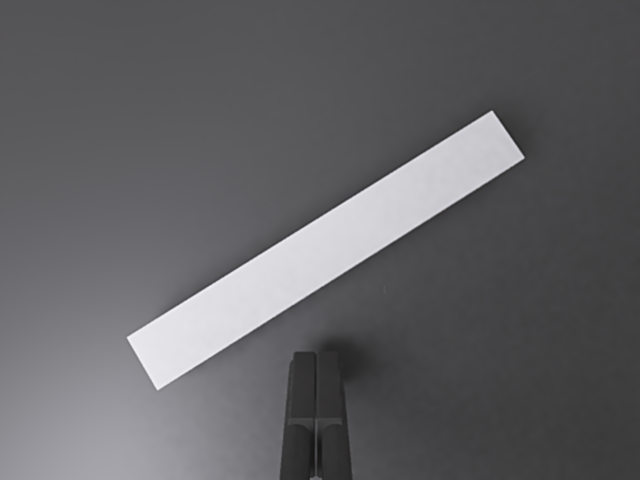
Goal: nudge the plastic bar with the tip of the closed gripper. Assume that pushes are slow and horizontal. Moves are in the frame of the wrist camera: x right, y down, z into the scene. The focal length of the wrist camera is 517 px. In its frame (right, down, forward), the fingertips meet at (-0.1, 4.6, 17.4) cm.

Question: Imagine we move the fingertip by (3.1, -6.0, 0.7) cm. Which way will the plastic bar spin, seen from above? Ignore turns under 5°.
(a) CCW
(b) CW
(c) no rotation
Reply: a
